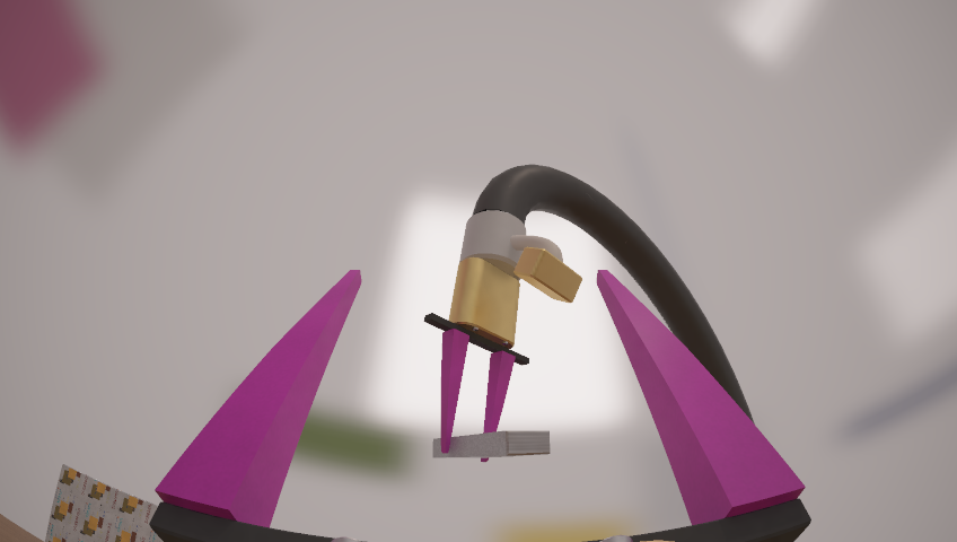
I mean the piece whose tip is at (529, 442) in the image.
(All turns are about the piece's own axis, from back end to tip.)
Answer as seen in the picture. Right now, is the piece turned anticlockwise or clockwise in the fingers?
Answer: anticlockwise
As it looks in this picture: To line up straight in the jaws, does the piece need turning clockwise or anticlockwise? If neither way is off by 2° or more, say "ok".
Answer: clockwise
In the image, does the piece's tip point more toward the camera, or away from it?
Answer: toward
